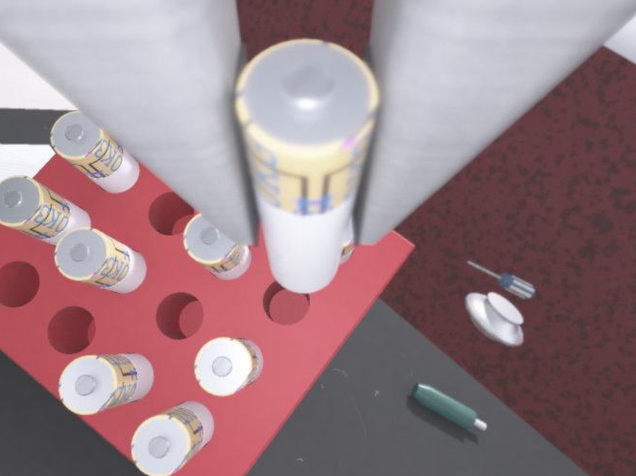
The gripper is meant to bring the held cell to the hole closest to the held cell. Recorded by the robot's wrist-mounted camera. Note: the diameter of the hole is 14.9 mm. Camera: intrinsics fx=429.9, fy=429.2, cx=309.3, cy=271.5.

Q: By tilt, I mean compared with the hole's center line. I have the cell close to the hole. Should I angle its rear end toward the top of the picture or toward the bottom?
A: Bottom

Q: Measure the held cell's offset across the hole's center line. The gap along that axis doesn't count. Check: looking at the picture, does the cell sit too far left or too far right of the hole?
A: Too far right

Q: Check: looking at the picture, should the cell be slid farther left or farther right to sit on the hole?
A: Farther left

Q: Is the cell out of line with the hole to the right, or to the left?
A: right

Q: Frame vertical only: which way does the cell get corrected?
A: Toward the bottom

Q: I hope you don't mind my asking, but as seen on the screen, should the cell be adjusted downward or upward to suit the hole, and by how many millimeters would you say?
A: Downward, 4 mm

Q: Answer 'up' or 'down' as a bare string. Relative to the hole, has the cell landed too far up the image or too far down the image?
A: up
